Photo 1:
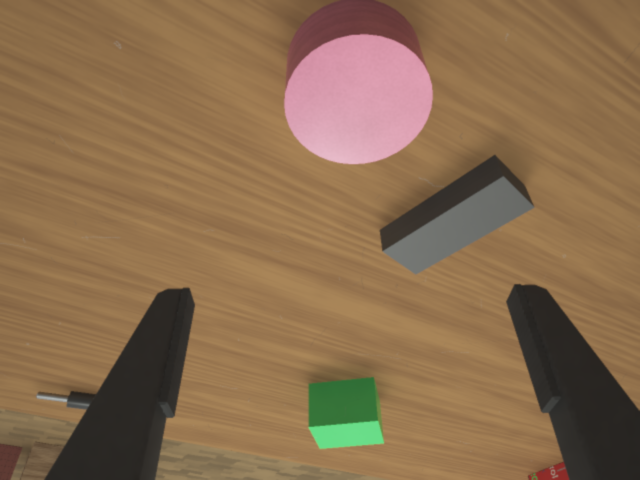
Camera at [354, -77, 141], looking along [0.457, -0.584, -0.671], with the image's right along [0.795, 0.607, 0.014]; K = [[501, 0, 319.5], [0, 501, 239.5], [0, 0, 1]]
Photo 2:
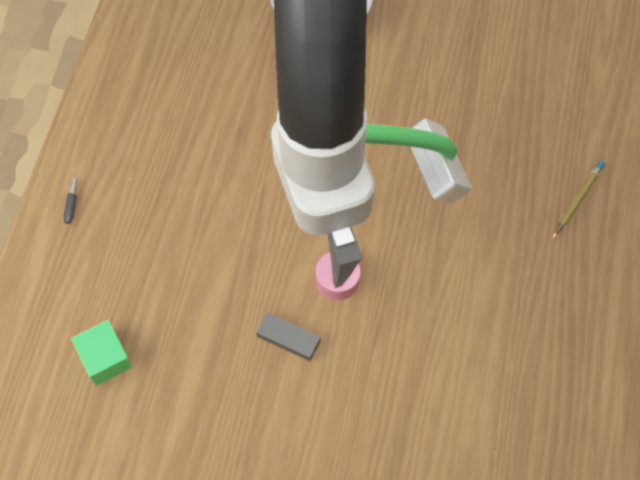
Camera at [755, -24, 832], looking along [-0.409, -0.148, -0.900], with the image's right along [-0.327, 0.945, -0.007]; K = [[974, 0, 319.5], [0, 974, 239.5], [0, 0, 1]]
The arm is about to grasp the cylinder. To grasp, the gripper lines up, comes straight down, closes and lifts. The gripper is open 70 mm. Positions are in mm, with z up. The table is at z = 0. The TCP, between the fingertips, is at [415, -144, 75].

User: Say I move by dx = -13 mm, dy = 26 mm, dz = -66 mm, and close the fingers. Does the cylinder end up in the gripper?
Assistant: No.

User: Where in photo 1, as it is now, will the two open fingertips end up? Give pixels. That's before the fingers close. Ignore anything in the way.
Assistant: [231, 27] and [493, 26]

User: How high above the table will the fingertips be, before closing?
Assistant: 9 mm
